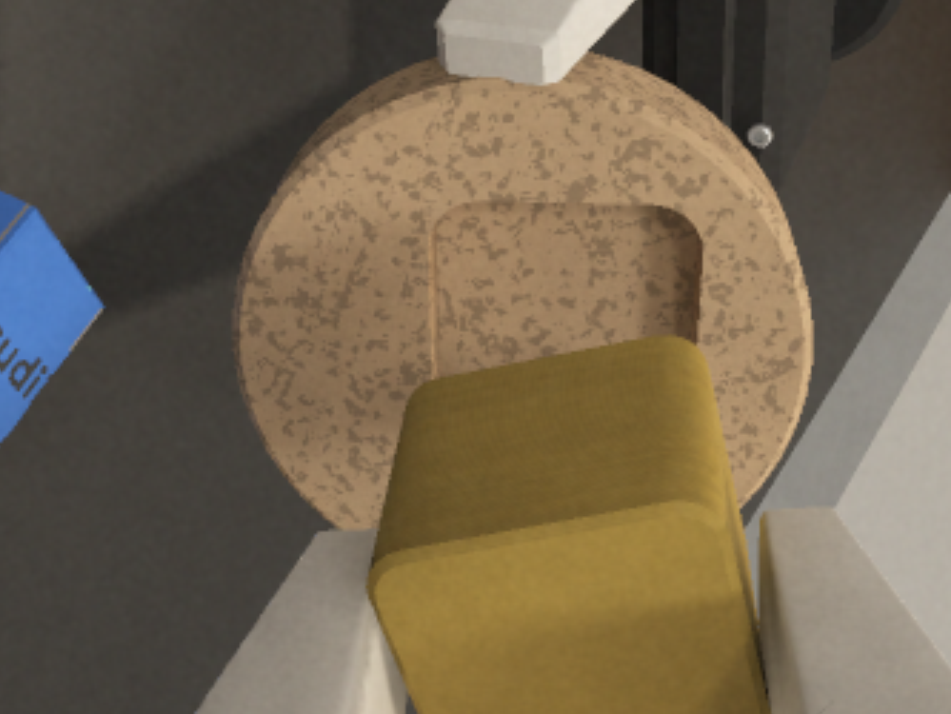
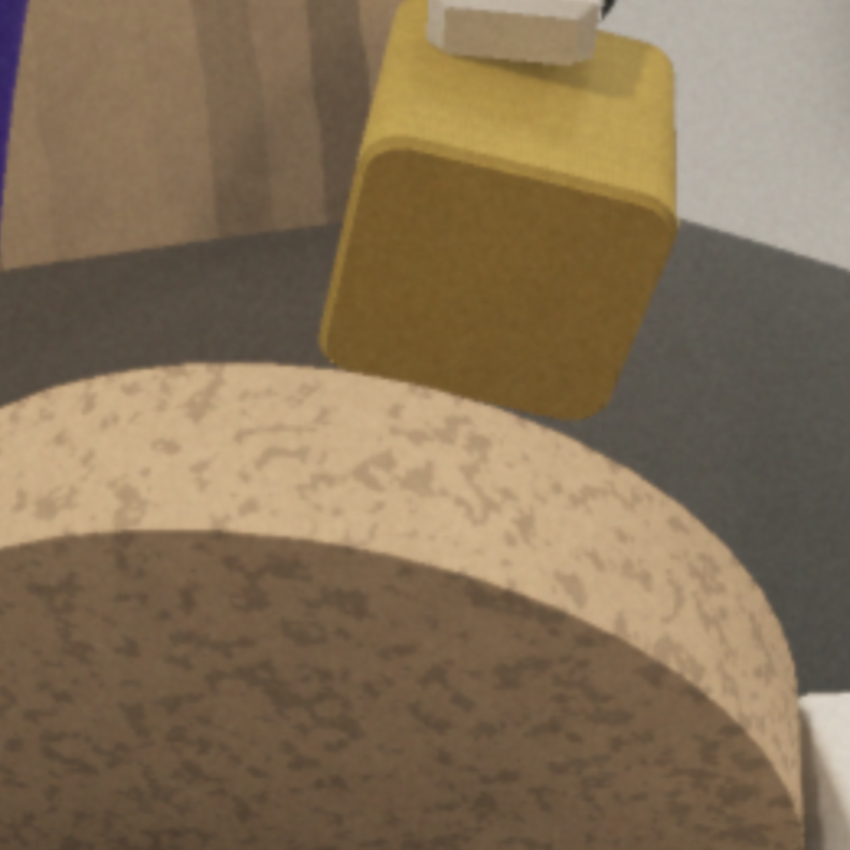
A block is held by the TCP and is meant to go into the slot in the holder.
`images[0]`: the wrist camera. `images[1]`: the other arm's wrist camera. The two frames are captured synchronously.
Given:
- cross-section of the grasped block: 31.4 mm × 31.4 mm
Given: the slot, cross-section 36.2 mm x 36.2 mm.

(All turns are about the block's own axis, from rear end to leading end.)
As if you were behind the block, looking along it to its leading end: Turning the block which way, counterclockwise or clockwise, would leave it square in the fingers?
clockwise
